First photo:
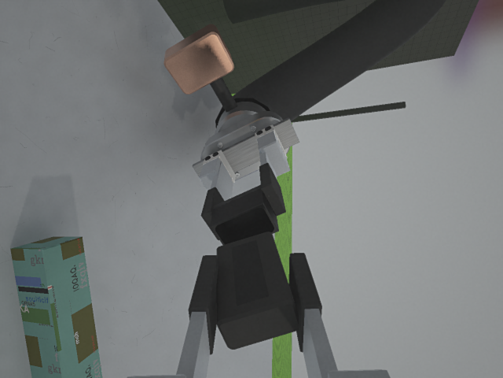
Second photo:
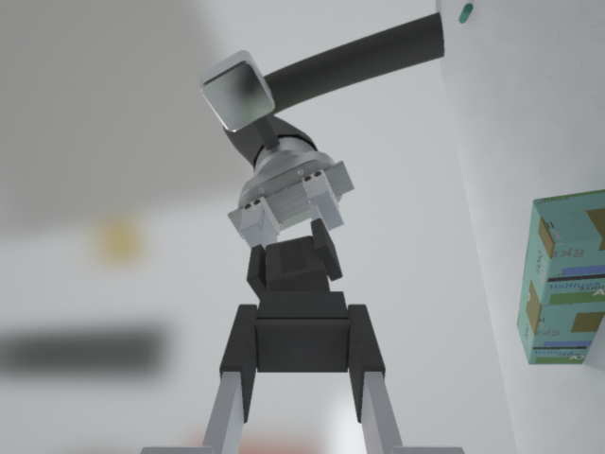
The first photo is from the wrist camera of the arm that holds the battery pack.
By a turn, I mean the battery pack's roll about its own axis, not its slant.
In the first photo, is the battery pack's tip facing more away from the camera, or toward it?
away
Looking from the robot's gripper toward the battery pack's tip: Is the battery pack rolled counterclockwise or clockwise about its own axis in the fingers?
counterclockwise
